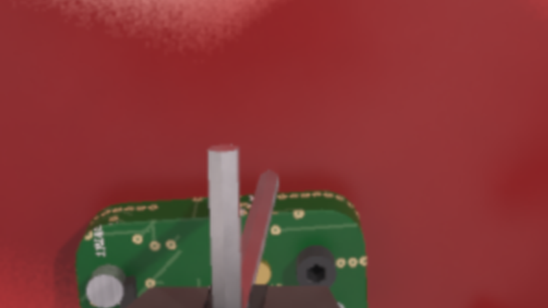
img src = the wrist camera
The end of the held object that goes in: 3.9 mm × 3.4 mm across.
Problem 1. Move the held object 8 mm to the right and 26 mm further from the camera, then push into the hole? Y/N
No. Tilt the held object's rear end 4° to the right and 3° further from the camera, pivoting on its tip. Twist it 2° anticlockwise, as seen from its rear end. Then make that move, and slide it straight in.
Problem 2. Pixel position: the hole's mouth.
(316, 274)
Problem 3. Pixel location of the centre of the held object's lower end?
(269, 179)
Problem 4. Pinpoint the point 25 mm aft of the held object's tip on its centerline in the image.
(258, 221)
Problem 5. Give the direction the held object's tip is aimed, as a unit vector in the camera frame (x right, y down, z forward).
[-0.02, -0.19, 0.98]
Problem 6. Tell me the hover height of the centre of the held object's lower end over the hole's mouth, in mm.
12
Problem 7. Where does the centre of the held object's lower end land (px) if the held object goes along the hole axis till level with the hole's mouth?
(270, 159)
